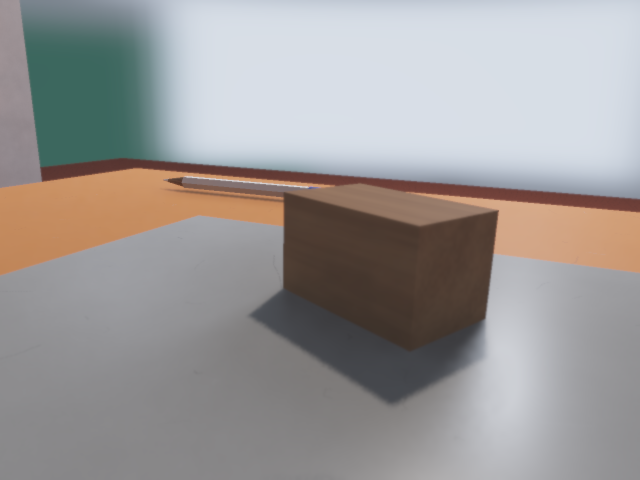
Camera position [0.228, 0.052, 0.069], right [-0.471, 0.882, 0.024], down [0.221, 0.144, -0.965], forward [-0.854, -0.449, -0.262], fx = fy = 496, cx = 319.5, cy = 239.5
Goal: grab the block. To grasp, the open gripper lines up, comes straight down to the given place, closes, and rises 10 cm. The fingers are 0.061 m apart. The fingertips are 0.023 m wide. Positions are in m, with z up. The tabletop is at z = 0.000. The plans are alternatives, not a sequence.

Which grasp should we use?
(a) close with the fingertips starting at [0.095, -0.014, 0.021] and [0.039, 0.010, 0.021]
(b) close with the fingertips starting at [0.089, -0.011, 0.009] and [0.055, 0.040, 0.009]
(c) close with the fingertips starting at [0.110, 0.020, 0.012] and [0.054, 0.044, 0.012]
(a)

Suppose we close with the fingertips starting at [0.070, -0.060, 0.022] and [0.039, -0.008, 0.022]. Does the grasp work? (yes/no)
no

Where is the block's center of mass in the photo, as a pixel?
[380, 252]

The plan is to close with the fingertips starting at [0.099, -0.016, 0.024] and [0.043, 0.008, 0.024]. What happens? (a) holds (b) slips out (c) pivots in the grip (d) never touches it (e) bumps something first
a

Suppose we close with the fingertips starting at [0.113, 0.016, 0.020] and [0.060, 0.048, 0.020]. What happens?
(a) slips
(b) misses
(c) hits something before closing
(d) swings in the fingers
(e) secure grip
a

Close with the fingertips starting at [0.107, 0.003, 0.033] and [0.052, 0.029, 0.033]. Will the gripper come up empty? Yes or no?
No

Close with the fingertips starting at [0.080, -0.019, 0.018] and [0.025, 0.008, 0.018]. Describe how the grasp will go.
A finger hits the block on the way in.

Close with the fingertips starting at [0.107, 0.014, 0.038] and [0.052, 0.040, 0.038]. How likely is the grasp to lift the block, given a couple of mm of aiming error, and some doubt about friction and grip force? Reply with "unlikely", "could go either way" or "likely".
could go either way
